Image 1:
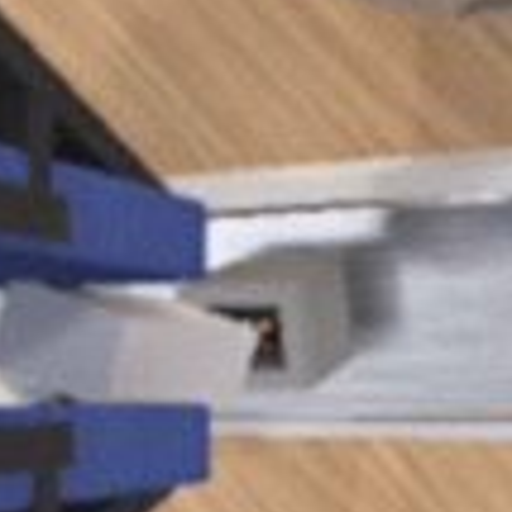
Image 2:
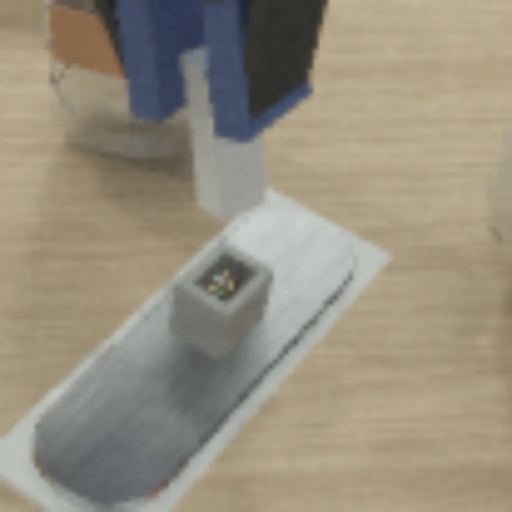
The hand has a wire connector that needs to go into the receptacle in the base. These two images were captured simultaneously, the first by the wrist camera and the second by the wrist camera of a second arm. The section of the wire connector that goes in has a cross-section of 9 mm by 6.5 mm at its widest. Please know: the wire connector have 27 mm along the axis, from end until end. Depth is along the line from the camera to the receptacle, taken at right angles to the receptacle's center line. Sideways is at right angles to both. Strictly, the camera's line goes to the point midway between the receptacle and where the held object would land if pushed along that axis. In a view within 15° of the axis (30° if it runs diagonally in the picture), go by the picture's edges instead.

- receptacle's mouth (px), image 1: [240, 339]
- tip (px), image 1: [206, 349]
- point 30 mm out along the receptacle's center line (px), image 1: [80, 437]
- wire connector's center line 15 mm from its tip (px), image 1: [131, 344]
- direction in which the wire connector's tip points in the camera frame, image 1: [0.43, -0.04, 0.90]
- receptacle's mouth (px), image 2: [225, 276]
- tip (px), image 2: [233, 206]
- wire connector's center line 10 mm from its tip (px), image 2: [228, 152]
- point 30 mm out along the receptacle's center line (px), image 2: [249, 144]
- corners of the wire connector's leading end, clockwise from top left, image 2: [198, 208], [243, 189], [267, 204], [221, 223]
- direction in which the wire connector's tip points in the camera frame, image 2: [0.07, 0.87, 0.48]
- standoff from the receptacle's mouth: 12.6 mm
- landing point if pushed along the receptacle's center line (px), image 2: [223, 258]
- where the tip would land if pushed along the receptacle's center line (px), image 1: [266, 313]
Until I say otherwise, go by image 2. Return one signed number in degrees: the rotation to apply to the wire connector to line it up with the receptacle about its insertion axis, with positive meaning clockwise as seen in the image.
-20.5
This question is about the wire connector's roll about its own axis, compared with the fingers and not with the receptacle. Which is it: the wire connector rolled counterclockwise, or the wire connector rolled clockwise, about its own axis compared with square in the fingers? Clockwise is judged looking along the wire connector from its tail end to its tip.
clockwise
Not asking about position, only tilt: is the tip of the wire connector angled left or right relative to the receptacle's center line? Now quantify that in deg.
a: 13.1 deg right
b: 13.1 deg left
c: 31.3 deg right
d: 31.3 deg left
a
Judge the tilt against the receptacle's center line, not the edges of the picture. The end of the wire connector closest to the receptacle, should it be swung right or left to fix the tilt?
It should be swung left.
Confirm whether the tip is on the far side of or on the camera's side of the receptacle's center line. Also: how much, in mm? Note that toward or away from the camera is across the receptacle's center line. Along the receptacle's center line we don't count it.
4.1 mm to the far side
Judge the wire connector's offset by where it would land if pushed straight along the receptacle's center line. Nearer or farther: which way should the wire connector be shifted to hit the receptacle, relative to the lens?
Nearer
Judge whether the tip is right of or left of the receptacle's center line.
left
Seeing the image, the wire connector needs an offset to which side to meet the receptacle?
The right
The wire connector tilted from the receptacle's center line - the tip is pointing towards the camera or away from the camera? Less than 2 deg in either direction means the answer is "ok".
towards
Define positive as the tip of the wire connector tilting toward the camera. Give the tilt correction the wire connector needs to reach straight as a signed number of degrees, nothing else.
-12.3
